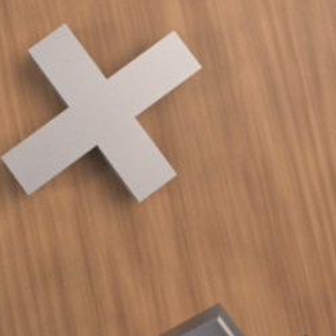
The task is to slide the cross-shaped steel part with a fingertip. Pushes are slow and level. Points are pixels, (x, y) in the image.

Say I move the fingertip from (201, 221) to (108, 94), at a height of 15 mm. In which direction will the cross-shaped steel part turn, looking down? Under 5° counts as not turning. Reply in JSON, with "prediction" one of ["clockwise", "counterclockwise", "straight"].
{"prediction": "counterclockwise"}

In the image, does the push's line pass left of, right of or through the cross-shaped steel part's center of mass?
Right of it

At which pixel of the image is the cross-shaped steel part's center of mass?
(100, 113)

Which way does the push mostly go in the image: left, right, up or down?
up
